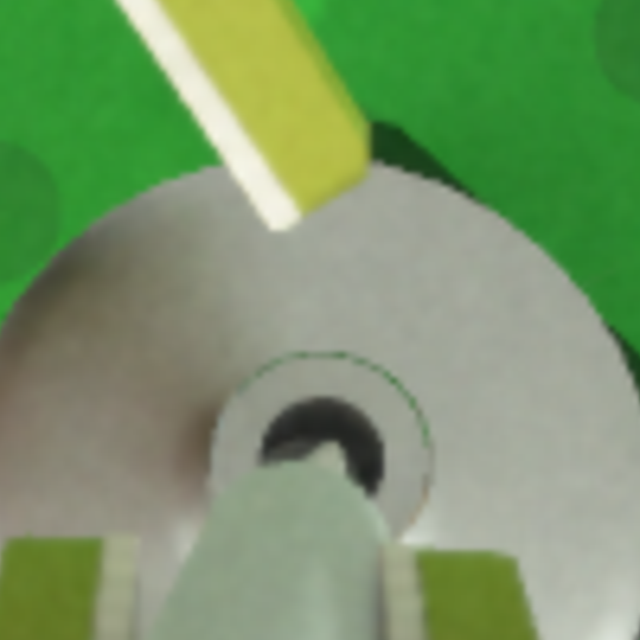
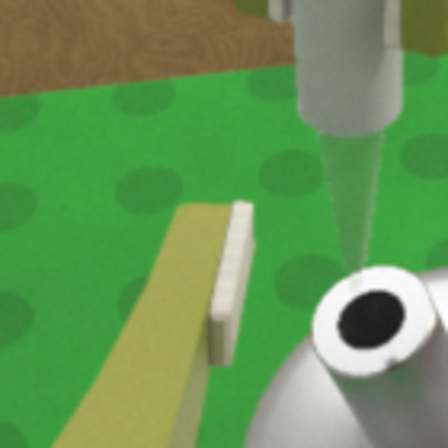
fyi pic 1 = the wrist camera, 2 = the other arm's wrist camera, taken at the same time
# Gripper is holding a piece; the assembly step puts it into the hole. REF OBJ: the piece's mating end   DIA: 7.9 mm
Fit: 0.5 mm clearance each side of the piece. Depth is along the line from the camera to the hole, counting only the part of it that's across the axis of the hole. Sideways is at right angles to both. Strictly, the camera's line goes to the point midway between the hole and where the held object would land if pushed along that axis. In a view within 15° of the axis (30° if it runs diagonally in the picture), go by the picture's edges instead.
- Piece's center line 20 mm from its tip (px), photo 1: (304, 529)
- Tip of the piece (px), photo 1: (330, 453)
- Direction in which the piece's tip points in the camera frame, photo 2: [0.03, 0.86, 0.51]
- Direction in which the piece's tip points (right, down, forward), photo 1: [0.15, -0.13, 0.98]
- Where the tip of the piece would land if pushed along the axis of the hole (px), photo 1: (325, 462)
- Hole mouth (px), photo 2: (371, 319)
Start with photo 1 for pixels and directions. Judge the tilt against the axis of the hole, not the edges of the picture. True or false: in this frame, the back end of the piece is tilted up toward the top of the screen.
False
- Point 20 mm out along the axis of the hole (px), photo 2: (315, 219)
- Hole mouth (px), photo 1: (322, 459)
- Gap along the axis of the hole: 6 mm
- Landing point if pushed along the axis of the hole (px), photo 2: (370, 317)
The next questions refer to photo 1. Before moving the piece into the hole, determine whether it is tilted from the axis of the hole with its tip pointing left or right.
Right
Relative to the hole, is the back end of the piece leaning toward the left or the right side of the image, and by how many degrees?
Toward the left side, 8 degrees
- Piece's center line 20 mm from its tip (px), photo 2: (350, 149)
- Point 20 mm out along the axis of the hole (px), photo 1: (338, 424)
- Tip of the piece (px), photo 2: (354, 288)
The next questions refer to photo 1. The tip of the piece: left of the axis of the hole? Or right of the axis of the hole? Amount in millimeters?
0 mm
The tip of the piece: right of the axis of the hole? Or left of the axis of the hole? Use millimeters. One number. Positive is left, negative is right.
0
